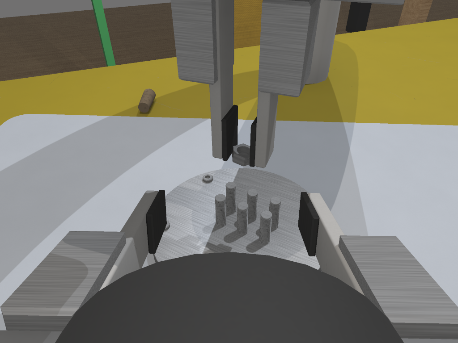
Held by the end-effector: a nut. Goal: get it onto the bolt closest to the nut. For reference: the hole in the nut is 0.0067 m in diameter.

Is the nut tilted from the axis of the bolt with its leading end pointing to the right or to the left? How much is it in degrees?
Left, 7°
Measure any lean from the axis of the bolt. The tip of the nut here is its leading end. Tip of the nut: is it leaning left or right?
Left.
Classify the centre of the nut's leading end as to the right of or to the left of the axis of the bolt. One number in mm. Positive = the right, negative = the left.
-0.6
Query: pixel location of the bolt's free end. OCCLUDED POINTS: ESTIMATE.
[242, 205]
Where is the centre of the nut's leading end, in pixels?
[242, 159]
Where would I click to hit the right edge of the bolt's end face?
[248, 205]
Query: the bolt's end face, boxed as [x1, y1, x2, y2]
[237, 201, 248, 209]
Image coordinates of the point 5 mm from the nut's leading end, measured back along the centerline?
[244, 150]
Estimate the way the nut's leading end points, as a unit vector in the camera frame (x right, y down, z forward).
[-0.11, 0.76, 0.64]
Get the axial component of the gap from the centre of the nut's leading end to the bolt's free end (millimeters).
29.1 mm
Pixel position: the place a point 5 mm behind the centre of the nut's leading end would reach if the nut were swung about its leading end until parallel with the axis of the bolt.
[242, 150]
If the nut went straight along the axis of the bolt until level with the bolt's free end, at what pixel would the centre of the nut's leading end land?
[241, 205]
